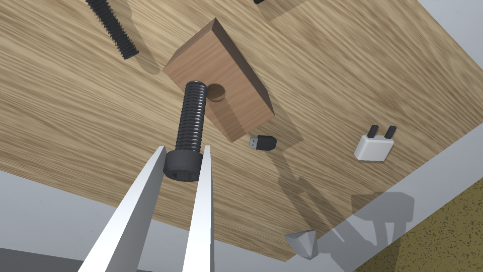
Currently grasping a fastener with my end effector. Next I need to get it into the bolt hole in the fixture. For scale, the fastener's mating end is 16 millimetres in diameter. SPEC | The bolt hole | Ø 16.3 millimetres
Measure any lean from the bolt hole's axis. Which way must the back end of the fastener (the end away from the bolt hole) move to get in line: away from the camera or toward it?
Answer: Toward it

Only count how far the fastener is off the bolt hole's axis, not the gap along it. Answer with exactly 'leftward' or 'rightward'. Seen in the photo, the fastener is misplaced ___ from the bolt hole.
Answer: leftward

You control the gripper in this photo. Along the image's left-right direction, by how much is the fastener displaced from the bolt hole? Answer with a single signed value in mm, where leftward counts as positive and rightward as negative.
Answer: +15 mm

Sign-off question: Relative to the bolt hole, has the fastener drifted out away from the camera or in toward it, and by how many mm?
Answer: In toward the camera, 8 mm
